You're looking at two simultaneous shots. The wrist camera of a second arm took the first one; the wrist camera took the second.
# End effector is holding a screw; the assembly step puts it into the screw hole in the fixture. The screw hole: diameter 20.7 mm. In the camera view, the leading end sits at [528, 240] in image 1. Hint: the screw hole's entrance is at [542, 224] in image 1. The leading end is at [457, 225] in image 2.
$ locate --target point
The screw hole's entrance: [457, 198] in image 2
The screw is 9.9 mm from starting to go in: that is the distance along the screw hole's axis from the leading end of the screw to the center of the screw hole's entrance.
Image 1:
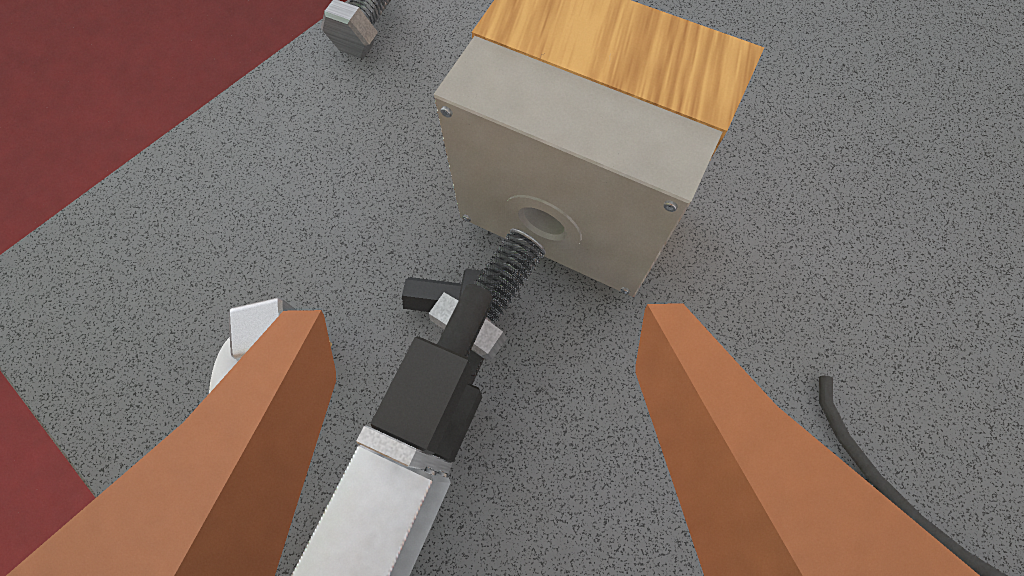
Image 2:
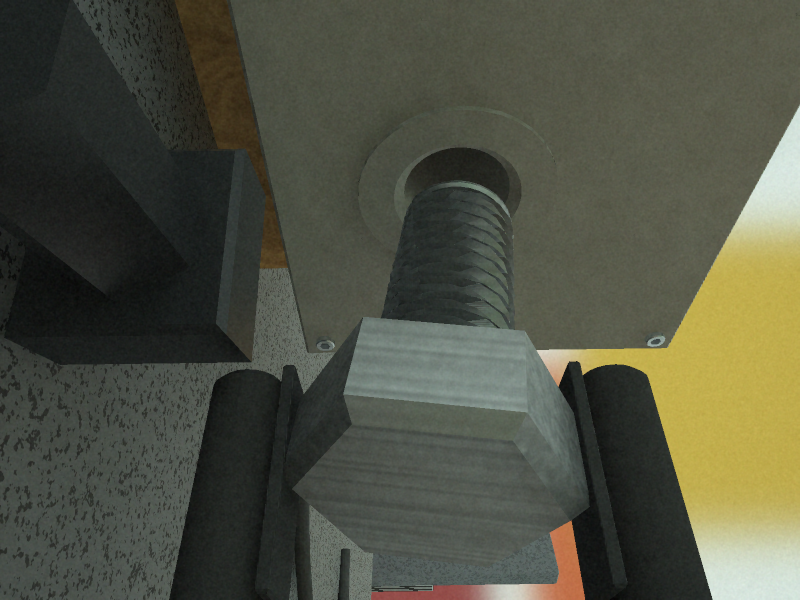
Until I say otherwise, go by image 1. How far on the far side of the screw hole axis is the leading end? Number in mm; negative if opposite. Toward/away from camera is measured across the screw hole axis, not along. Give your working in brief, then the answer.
Image 1: leading end at [528, 240], screw hole at [542, 224]
Image 2: leading end at [457, 225], screw hole at [457, 198]
Let g be the gap along the axis, d the offset away from image 1's camera, and s the offset to the right in image 1
s ≈ -1.8 mm
In image 1 it looks 9.4 mm out along the axis: 0.9 g + 0.44 d = 9.4
In image 2 it looks -0.4 mm across the axis (right is positive): -0.95 d - 0.33 s = -0.4
Solving: g = 9.9 mm, d = 1.0 mm
Answer: +1.0
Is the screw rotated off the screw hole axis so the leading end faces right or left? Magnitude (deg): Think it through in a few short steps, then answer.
Leading end at [528, 240]
20 mm back along its center line: [503, 276]
If it were straight, that would be at [508, 277]
The difference has a component of 4.5 px left
At about 2.24 px/mm, that's 4.5 / 2.24 = 2.0 mm
Its rear end leans asin(2.0 / 20) = 6° that way, so its leading end points right
Answer: Right, 6°
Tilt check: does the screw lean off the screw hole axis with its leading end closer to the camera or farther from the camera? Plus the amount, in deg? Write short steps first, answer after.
Leading end at [528, 240]
20 mm back along its center line: [503, 276]
If it were straight, that would be at [508, 277]
The difference has a component of 2.3 px farther from the camera
At about 0.73 px/mm, that's 2.3 / 0.73 = 3.2 mm
Its rear end leans asin(3.2 / 20) = 9° that way, so its leading end points closer to the camera
Answer: Closer, 9°
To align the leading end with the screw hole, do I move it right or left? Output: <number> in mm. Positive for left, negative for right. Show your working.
Leading end at [528, 240], screw hole at [542, 224]
Gap along the axis ≈ 9.9 mm
Pushed straight in, it lands at [538, 223]
Its miss has a component of 3.8 px left
Scale that way ≈ 2.17 px/mm
Offset = 3.8 / 2.17 = 1.8 mm
Answer: -1.8
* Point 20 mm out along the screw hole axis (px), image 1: [522, 259]
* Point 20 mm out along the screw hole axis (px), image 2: [465, 273]
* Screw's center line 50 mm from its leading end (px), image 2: [432, 466]
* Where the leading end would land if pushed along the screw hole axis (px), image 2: [454, 190]
